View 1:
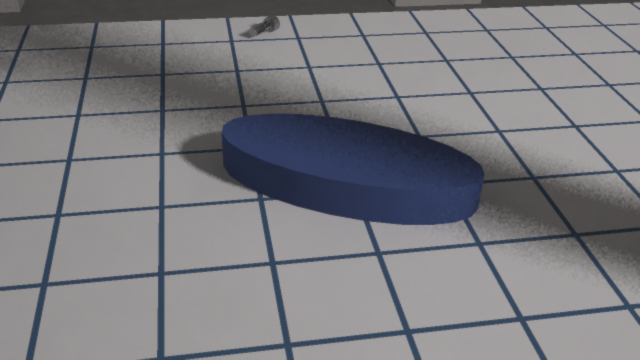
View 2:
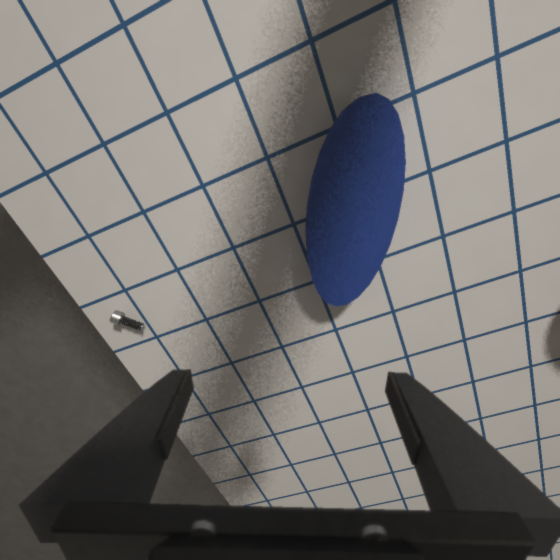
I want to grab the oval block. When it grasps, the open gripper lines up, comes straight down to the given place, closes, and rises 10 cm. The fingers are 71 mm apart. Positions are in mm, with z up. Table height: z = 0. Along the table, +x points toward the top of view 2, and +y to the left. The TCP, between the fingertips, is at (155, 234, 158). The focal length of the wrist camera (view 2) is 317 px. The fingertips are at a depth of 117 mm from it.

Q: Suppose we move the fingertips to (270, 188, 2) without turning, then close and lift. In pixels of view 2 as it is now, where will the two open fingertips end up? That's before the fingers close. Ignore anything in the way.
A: (306, 79) and (414, 77)

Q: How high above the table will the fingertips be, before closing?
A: 2 mm

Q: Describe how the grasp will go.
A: The fingers miss it, and close on air.
